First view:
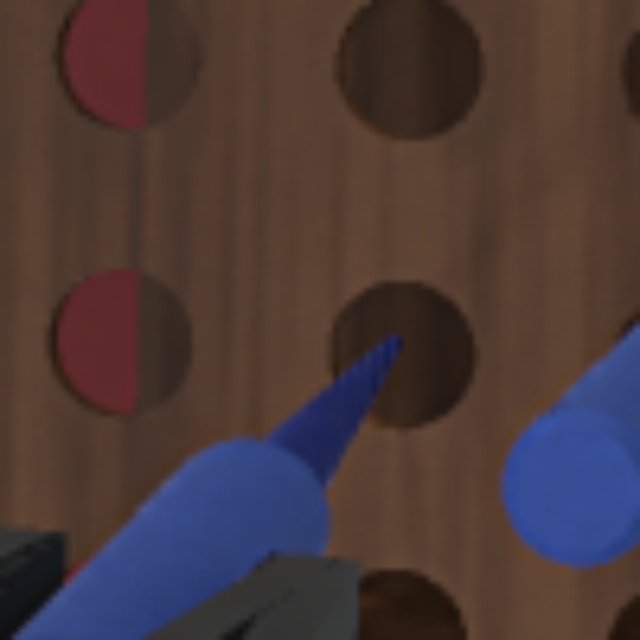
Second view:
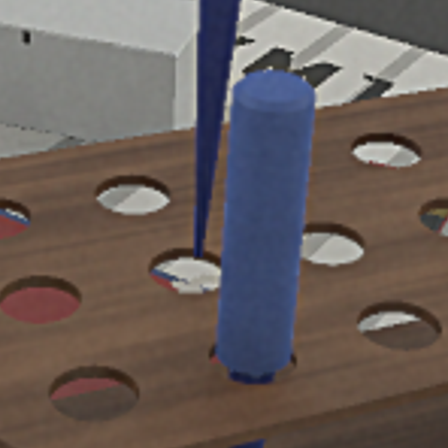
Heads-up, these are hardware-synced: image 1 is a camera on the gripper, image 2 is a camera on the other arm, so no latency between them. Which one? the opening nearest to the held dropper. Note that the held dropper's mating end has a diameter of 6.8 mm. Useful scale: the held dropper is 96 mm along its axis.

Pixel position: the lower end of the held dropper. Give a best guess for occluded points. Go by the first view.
x=394, y=343

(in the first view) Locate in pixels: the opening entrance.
x=401, y=355

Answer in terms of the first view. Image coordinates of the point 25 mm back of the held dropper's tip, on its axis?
x=335, y=414

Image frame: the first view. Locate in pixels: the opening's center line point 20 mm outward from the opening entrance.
x=330, y=405

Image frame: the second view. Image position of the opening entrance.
x=188, y=269

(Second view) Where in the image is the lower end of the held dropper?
x=198, y=255

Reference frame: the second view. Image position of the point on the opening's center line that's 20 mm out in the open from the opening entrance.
x=194, y=154

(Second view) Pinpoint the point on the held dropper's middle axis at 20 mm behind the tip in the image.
x=207, y=146

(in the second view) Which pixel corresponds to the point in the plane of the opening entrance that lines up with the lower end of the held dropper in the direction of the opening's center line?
x=197, y=268

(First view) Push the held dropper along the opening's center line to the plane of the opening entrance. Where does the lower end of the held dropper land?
x=402, y=337

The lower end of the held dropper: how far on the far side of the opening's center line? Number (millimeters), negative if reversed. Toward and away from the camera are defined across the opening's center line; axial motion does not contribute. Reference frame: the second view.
0.6

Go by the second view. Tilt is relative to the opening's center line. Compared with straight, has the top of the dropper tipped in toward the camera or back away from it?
It has tipped 6 degrees in toward the camera.
